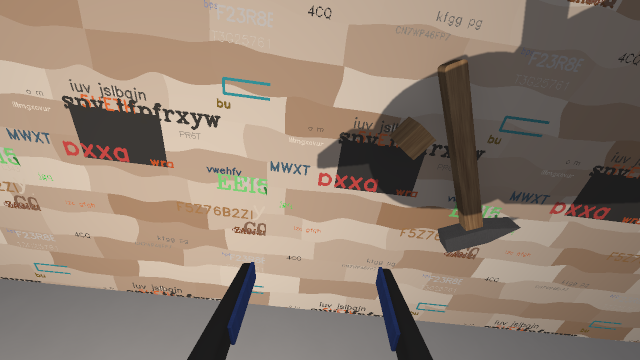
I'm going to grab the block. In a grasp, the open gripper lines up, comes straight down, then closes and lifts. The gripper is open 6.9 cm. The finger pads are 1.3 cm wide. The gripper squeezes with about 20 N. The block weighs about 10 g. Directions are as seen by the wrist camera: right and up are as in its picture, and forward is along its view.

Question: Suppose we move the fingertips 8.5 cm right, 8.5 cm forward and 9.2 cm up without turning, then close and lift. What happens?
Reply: It's held firmly, and lifts cleanly.

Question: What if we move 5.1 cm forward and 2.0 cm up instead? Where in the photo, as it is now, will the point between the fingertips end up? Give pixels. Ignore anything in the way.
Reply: [317, 221]

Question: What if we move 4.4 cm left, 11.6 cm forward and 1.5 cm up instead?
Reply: [276, 215]

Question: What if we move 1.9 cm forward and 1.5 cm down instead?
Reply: [316, 284]

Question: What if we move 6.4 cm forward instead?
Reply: [317, 242]

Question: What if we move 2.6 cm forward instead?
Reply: [317, 257]

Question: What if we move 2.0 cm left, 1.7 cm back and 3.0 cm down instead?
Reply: [276, 345]

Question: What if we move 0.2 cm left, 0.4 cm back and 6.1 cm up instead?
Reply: [312, 165]

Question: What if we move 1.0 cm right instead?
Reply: [333, 272]
